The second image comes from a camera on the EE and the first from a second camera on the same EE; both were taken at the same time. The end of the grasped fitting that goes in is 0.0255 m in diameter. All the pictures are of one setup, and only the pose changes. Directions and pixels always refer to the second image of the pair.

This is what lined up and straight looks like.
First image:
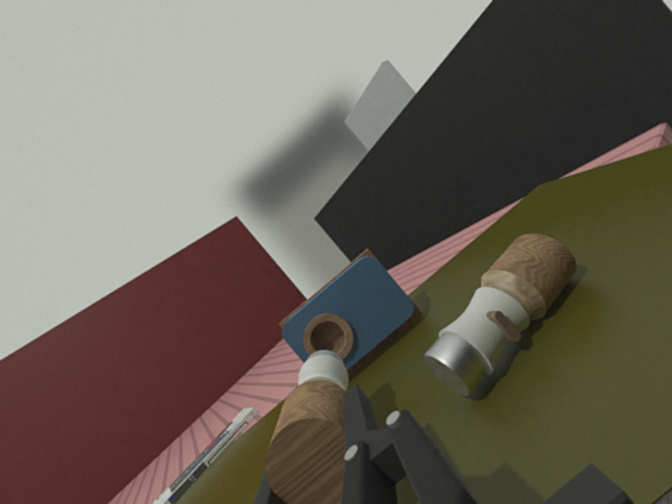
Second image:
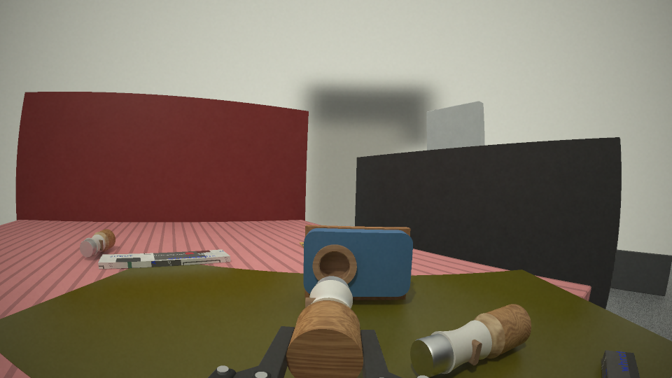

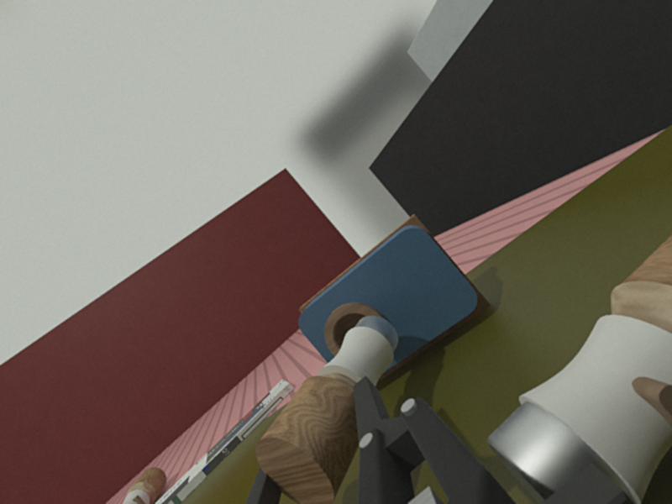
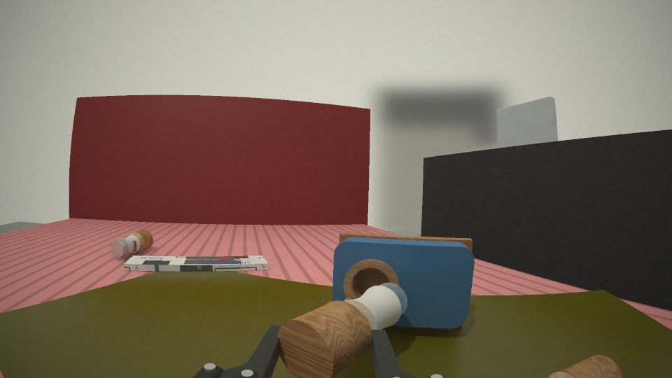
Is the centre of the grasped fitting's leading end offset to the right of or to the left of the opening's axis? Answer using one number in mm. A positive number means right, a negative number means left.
16.2
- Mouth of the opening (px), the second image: [370, 287]
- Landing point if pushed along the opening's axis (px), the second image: [392, 293]
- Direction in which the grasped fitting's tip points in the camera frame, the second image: [0.57, 0.02, 0.82]

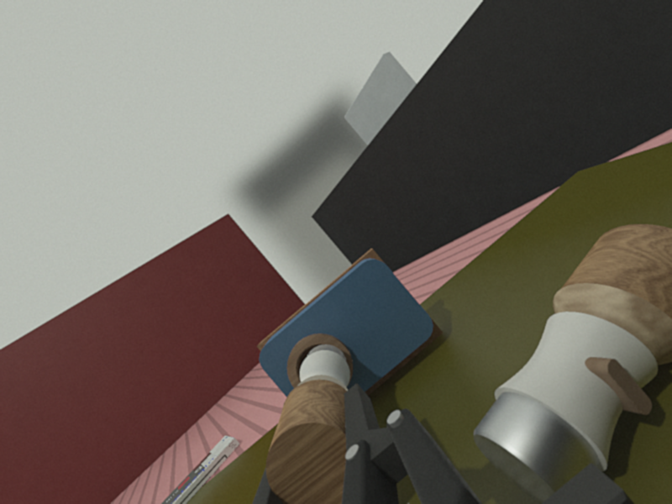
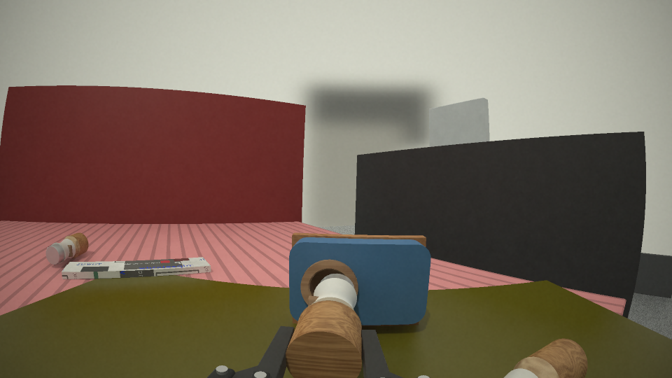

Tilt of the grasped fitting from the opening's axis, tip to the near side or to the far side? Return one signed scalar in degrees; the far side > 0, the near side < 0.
-2

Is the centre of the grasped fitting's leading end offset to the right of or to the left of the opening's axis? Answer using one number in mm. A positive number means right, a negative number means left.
5.2
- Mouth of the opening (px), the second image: [329, 288]
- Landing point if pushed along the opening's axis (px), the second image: [336, 288]
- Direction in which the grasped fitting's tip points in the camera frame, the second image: [0.05, -0.05, 1.00]

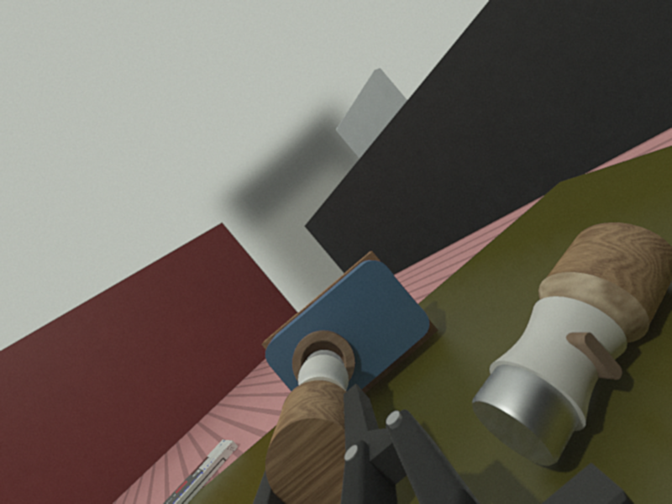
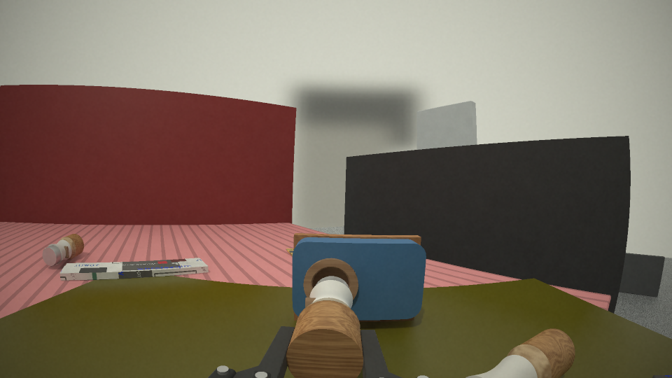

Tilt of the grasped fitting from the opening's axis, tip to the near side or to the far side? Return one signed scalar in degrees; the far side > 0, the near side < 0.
0

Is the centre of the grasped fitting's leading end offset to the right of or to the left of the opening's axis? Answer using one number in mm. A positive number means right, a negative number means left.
0.6
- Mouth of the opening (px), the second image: [330, 285]
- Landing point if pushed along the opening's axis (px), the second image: [331, 286]
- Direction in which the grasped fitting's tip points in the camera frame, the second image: [0.01, -0.01, 1.00]

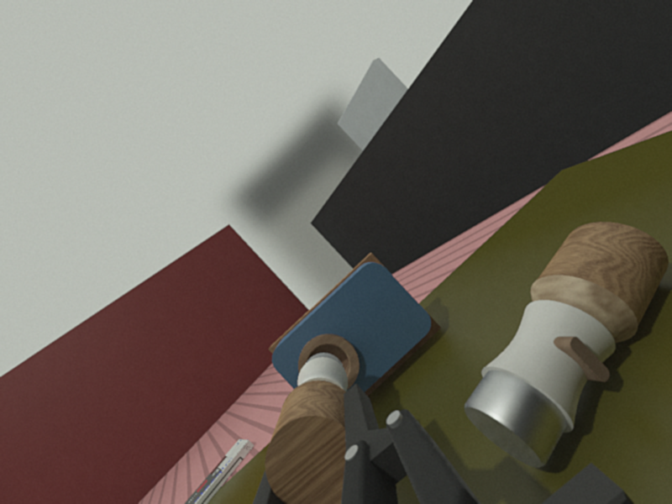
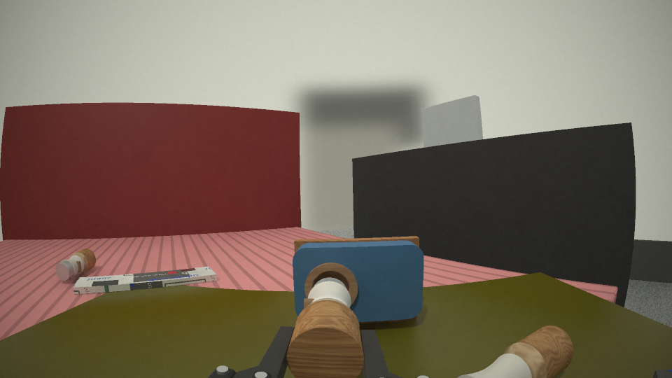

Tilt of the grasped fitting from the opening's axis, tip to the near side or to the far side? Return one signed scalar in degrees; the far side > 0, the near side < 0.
1

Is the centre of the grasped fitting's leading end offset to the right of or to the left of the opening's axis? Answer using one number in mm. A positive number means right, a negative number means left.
-0.6
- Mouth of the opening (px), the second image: [331, 289]
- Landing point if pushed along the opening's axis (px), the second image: [330, 285]
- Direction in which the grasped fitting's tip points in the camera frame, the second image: [-0.01, 0.01, 1.00]
